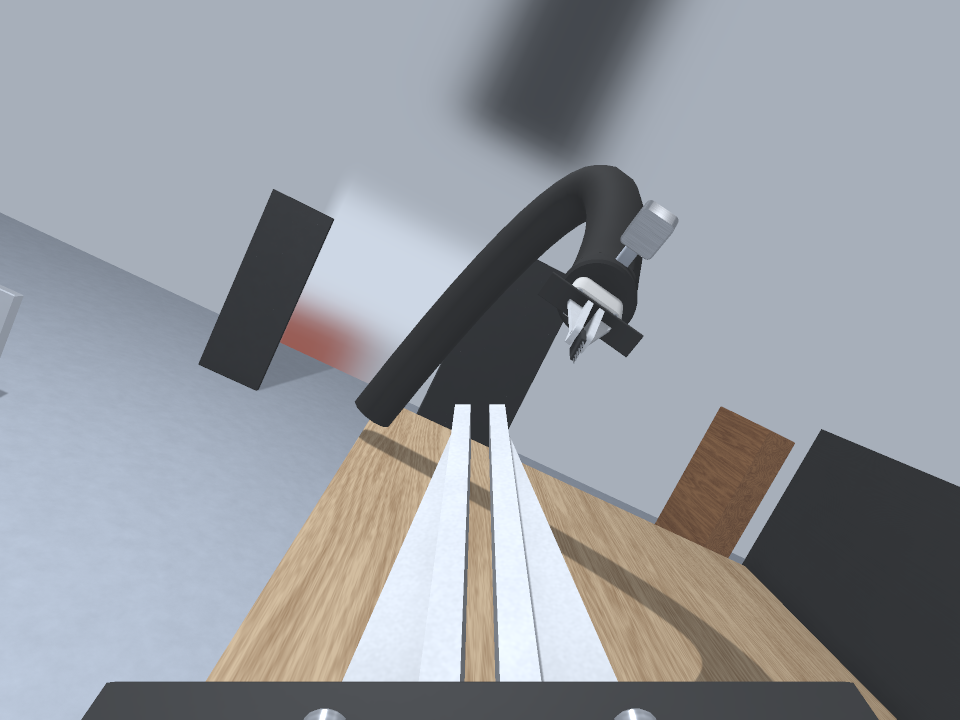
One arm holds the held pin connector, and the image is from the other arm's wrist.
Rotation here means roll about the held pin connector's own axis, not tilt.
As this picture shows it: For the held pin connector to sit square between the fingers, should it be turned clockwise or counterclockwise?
clockwise

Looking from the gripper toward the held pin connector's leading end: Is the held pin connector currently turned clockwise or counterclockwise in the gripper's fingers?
clockwise

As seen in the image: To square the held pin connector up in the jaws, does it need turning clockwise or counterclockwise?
clockwise
